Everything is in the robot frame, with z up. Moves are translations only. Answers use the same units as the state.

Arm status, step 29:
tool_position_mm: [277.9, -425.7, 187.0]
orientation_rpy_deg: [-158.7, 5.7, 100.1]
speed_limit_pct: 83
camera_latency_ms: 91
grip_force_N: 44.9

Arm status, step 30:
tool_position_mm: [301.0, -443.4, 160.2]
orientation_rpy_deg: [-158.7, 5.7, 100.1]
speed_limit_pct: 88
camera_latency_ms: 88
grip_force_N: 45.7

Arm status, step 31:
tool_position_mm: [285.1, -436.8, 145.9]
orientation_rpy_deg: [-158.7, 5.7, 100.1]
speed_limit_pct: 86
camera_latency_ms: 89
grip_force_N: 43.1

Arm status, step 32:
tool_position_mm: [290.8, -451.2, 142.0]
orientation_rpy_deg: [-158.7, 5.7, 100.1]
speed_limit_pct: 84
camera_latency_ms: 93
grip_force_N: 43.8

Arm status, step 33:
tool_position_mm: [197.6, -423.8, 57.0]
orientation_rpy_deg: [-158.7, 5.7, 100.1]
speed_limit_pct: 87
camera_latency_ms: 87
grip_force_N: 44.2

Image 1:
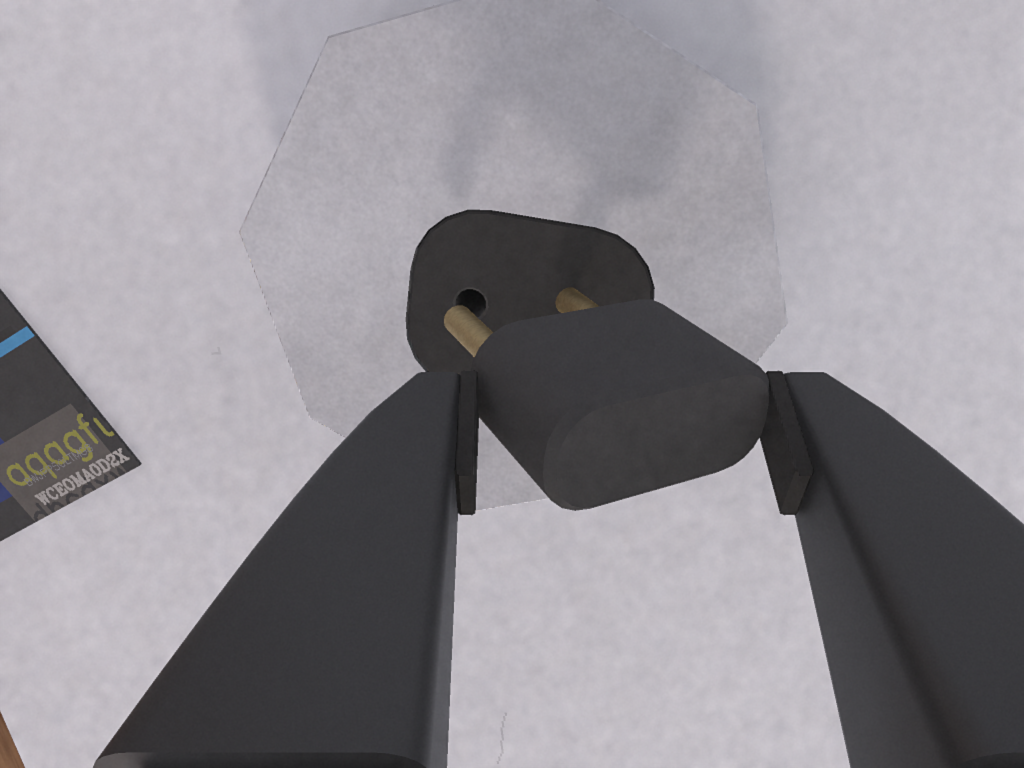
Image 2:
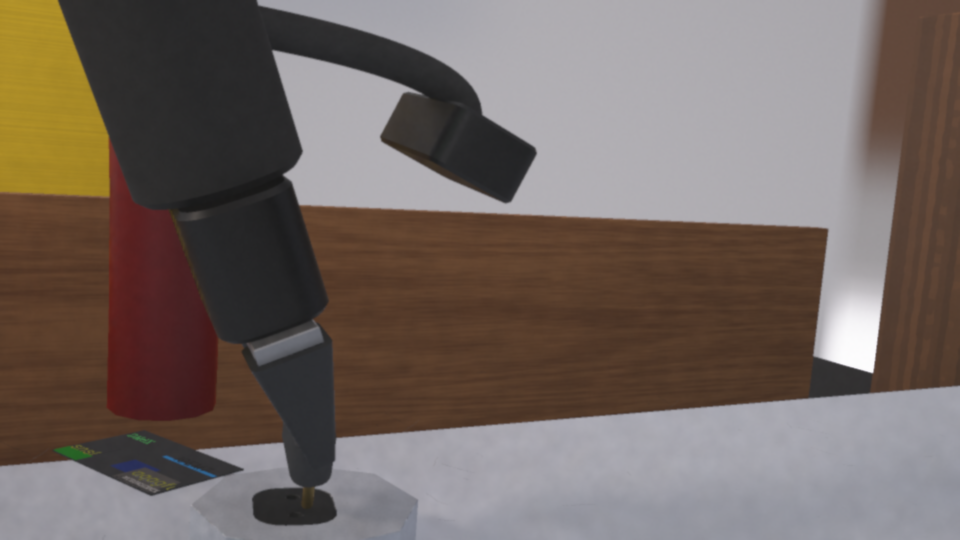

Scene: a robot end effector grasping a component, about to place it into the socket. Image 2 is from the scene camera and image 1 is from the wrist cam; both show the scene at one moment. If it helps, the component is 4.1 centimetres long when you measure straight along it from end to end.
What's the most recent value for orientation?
[-158.7, 5.7, 100.1]
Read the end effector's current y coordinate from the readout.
-423.8 mm
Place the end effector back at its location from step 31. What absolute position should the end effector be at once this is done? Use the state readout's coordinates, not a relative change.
[285.1, -436.8, 145.9]
